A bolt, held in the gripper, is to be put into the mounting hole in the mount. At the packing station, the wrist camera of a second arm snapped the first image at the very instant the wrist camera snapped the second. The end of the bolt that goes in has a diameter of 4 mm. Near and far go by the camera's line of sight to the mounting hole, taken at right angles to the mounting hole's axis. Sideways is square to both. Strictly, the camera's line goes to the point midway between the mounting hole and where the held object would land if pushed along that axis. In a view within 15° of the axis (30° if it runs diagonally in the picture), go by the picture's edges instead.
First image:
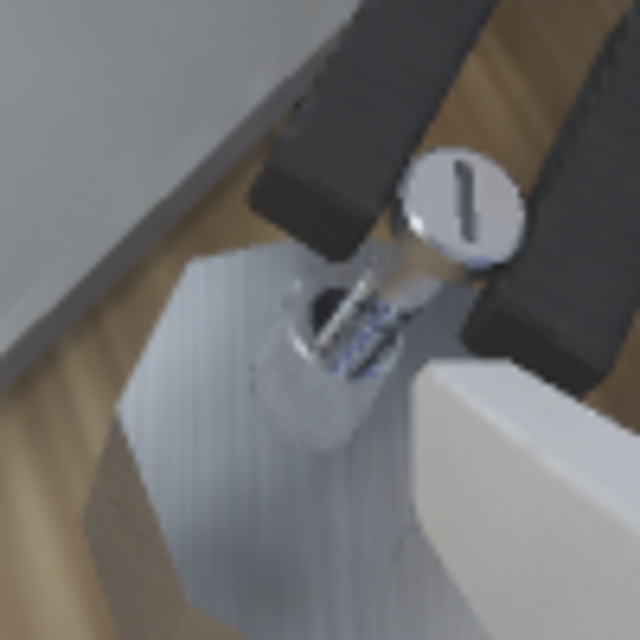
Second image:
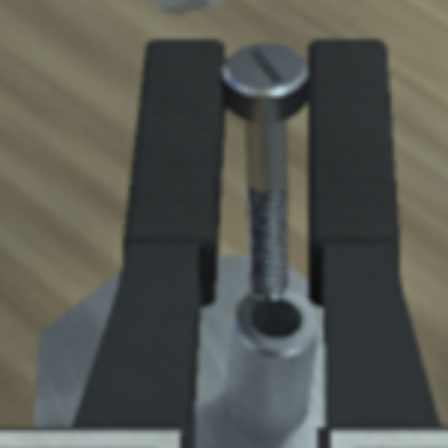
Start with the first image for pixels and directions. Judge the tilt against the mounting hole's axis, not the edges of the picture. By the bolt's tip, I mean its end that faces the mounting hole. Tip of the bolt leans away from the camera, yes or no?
Yes
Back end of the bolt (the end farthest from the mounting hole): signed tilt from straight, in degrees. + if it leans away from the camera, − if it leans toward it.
-4.5°
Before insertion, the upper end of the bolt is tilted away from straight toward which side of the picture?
Right
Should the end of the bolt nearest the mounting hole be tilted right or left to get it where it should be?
right
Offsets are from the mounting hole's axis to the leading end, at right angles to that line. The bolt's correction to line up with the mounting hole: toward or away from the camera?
Away
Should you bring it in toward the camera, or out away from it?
Out away from it
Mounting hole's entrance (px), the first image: [344, 320]
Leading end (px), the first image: [341, 354]
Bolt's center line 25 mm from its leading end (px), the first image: [453, 217]
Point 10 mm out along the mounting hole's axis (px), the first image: [377, 254]
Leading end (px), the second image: [268, 287]
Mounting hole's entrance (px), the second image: [276, 318]
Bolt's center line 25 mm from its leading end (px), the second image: [265, 86]
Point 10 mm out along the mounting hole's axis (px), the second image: [285, 248]
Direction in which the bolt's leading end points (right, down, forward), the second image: [0.00, 0.83, 0.56]
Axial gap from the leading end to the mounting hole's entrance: 0.9 mm
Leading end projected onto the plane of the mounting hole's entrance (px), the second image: [267, 293]
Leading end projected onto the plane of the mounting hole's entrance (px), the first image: [338, 359]
